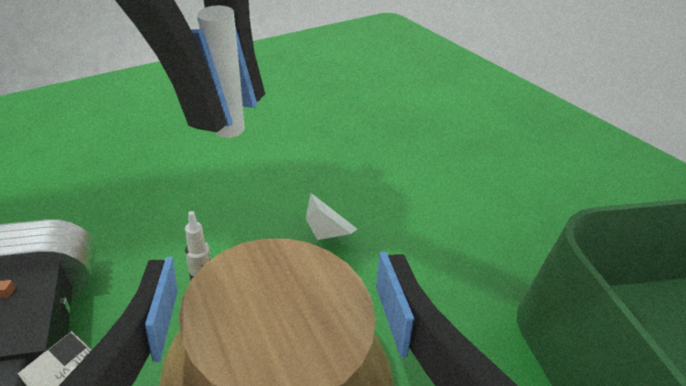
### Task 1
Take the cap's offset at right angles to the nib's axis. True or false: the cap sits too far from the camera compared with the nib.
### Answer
True
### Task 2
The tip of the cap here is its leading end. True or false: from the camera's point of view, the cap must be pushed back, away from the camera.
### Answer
False
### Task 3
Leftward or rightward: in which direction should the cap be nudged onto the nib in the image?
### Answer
Leftward
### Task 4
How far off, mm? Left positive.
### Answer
-18 mm
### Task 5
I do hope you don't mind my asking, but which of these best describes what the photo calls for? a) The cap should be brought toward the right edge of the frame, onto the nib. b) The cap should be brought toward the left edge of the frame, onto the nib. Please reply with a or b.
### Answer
b
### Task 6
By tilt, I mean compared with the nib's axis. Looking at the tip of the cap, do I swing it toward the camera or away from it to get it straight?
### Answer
Toward
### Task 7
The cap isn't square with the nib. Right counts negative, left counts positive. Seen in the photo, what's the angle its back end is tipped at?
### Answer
2°
